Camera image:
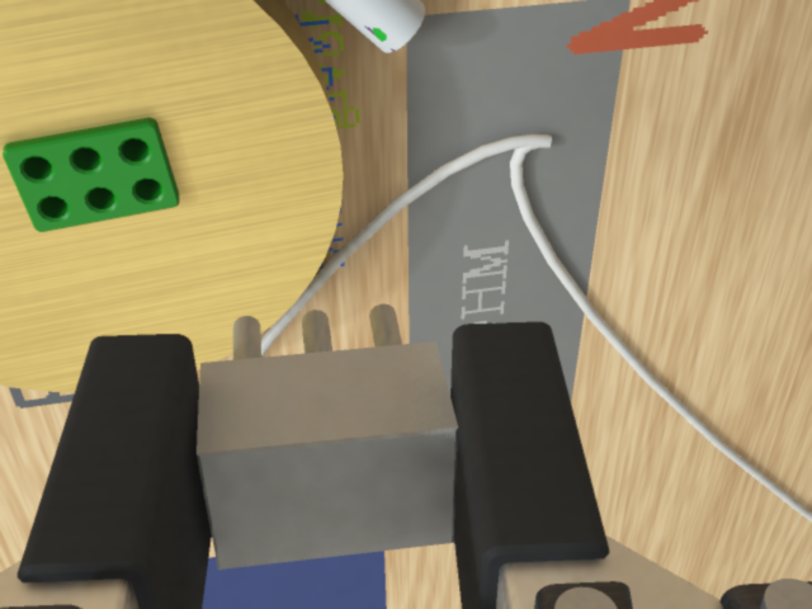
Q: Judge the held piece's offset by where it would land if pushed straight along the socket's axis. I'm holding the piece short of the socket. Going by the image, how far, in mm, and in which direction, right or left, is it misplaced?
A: 29.6 mm, right
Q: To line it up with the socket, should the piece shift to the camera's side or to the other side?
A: the other side
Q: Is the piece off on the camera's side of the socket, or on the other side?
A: the camera's side
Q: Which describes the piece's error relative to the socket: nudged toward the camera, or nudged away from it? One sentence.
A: It's nudged toward the camera.
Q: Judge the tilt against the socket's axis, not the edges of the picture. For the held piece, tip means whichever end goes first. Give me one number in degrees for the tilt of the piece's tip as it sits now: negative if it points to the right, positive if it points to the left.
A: -3°
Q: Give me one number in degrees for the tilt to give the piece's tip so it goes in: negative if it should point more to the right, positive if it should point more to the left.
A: +3°
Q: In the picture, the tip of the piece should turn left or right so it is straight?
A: left
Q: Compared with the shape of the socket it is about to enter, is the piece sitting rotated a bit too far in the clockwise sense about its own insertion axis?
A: Yes
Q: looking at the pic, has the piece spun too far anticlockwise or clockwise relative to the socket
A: clockwise
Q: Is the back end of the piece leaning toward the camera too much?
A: Yes
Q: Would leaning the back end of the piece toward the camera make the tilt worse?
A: Yes
